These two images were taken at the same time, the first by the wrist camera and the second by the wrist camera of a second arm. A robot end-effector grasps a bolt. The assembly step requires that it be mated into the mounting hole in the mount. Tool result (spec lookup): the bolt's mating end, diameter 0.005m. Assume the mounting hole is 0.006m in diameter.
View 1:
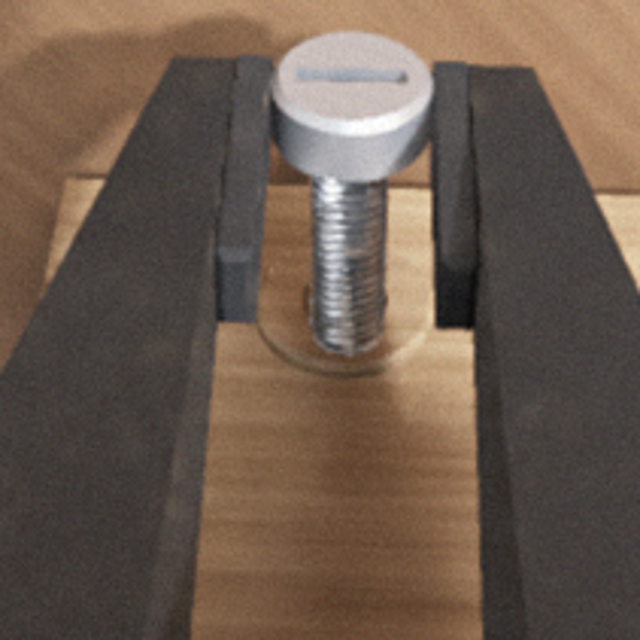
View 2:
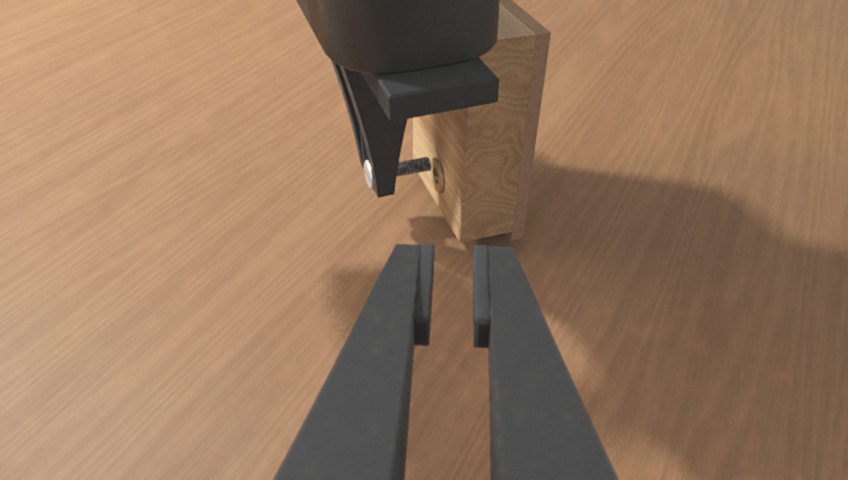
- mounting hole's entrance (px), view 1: (344, 299)
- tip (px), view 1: (346, 329)
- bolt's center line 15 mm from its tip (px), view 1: (349, 153)
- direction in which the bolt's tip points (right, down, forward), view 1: [0.01, 0.80, 0.60]
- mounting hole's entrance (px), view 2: (435, 175)
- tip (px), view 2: (429, 163)
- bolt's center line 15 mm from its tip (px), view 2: (385, 171)
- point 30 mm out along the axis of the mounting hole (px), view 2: (348, 191)
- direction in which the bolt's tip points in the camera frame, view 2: [0.94, -0.21, 0.26]
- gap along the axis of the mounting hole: 2.4 mm
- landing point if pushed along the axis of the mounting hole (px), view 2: (435, 162)
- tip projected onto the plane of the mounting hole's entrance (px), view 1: (345, 355)
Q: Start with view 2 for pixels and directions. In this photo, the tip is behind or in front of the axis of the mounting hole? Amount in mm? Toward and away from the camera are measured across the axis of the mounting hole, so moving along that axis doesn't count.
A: in front, 2.8 mm
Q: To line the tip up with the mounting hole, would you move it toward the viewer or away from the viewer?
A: away
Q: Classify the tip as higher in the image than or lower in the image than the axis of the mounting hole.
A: higher
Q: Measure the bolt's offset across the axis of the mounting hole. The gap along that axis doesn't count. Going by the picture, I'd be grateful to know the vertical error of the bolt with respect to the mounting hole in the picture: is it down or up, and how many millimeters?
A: Up, 4.2 mm
